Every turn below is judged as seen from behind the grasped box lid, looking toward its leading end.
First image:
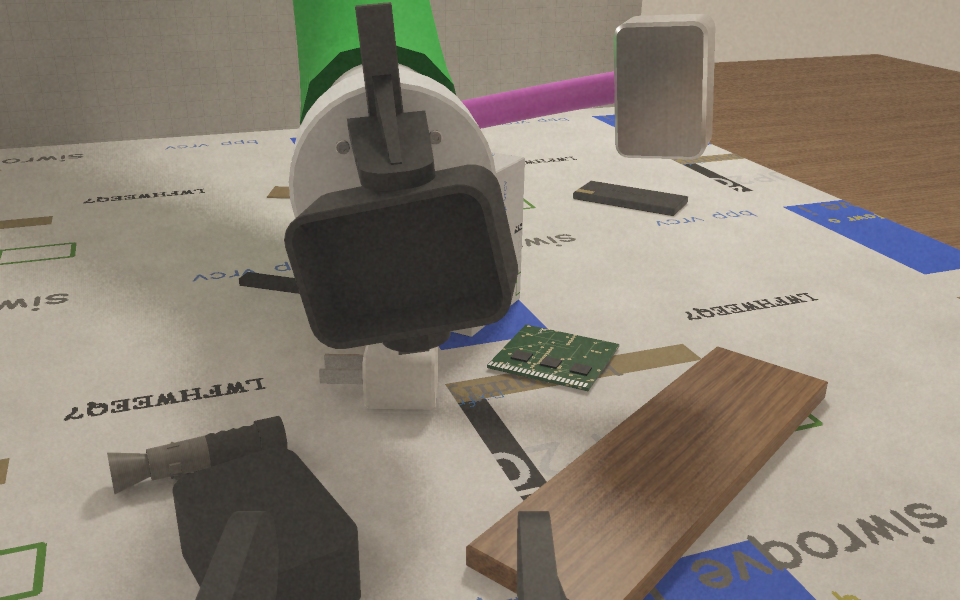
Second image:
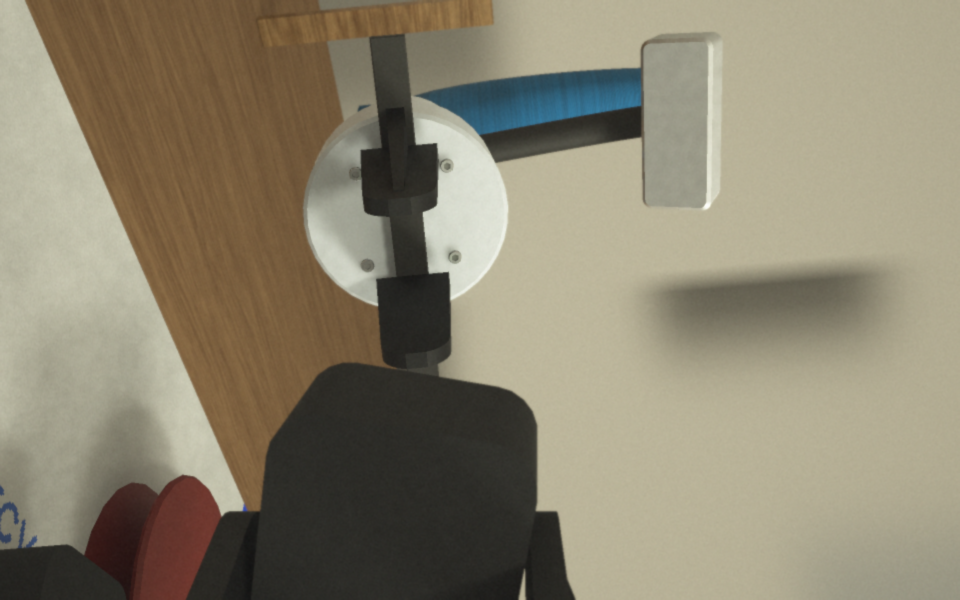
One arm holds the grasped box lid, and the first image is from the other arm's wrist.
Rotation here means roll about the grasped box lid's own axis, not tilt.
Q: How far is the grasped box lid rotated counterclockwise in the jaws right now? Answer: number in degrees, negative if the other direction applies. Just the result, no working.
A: -9
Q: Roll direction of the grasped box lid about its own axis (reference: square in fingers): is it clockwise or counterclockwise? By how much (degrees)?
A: Clockwise, 9°
